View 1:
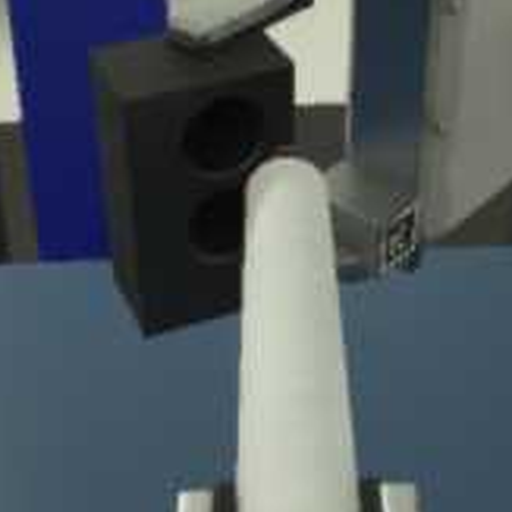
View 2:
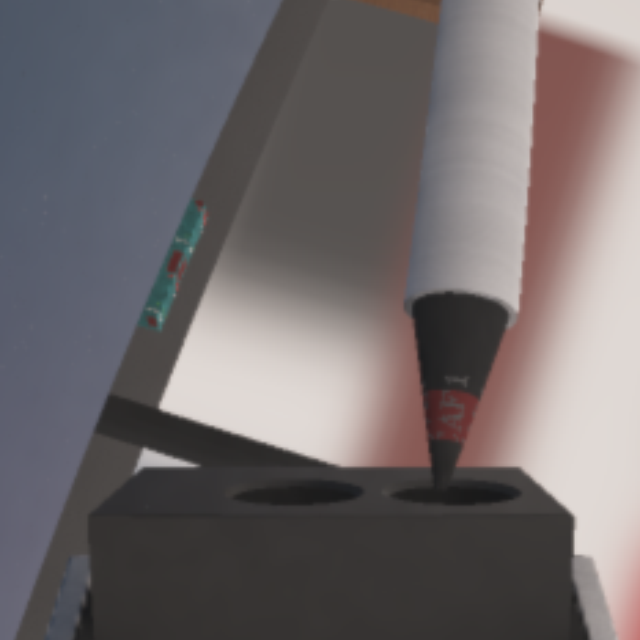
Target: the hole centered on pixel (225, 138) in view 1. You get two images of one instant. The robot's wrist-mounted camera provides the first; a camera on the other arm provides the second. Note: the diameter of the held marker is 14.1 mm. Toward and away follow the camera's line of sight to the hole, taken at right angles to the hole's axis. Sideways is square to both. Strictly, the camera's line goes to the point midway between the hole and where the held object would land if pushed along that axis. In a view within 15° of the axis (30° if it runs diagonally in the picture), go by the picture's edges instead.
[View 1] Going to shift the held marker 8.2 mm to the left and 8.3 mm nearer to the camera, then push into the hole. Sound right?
Not yet. Swing the held marker's rear end 15 degrees to the right and 20 degrees further from the camera, pivoting on its leading end. Then make that move, and push it straight in.

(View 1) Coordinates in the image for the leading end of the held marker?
(285, 143)

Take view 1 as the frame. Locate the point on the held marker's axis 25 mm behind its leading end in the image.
(287, 201)

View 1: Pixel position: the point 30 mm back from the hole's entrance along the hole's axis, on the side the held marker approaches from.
(290, 223)

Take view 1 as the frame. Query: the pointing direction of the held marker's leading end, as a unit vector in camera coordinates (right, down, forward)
[-0.02, -0.54, 0.84]

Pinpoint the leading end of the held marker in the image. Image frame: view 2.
(440, 490)

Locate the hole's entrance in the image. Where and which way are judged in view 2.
(451, 491)

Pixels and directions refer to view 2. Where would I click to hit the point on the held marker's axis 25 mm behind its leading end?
(462, 293)

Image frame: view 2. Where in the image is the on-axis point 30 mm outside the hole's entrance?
(454, 253)

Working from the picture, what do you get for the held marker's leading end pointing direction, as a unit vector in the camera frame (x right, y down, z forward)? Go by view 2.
[-0.14, 0.96, -0.26]

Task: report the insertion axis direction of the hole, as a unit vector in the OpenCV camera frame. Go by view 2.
[0.00, 0.99, 0.14]

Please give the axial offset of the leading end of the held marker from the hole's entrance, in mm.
2.2

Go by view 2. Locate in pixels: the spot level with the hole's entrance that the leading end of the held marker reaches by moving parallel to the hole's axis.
(439, 509)

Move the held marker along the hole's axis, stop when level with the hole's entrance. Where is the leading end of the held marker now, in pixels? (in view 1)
(280, 138)

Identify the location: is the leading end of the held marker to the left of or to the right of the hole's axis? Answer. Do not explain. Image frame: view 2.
left

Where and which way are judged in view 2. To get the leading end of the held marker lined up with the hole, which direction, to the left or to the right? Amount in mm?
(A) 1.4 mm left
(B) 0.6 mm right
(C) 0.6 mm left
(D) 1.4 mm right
D
